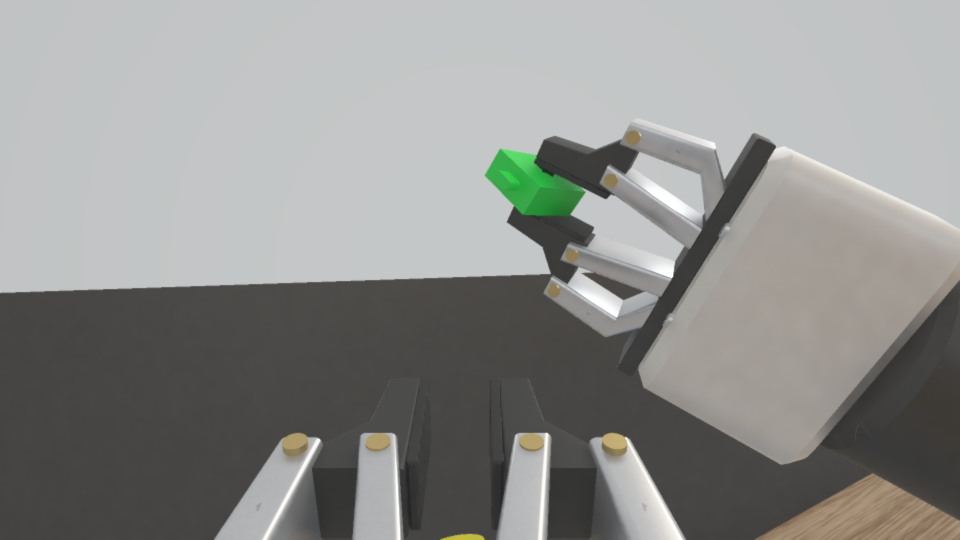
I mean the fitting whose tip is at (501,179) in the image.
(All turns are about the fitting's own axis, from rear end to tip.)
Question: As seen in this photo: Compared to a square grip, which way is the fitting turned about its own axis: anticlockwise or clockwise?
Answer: Clockwise

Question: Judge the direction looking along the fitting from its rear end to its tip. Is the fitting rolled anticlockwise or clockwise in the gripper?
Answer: Anticlockwise
